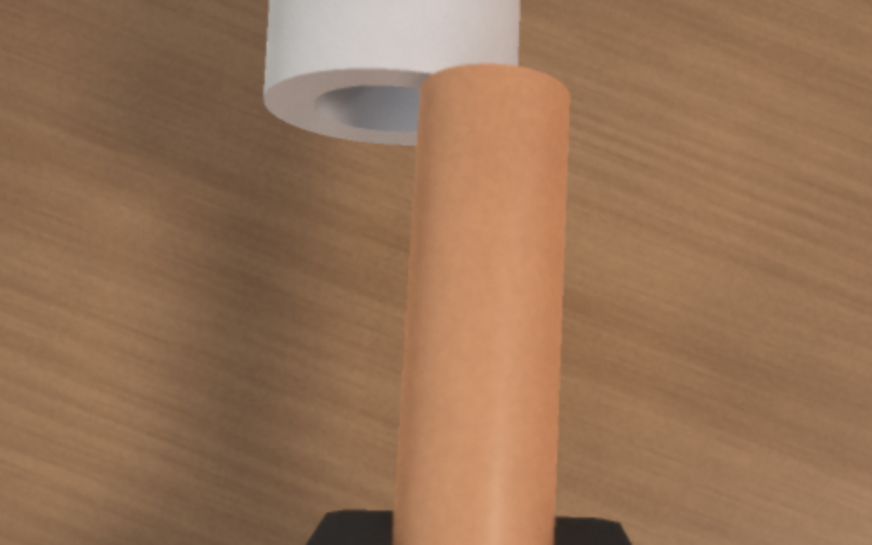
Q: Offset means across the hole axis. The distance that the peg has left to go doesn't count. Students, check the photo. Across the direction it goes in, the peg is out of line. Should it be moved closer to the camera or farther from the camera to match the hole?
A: Farther
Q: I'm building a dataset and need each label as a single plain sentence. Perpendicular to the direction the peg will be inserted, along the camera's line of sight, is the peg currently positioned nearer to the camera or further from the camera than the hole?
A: It is positioned nearer to the camera.
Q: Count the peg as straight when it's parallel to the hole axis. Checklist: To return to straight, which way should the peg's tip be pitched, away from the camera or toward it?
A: The tip should be pitched 5° toward the camera.
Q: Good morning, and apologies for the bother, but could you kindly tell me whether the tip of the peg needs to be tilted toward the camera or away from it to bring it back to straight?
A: Toward
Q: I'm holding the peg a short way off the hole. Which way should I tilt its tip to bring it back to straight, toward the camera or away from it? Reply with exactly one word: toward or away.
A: toward
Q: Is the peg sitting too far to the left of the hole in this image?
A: No
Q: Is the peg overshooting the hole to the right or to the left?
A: right
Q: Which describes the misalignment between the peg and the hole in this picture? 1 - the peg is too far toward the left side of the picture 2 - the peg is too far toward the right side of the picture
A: 2
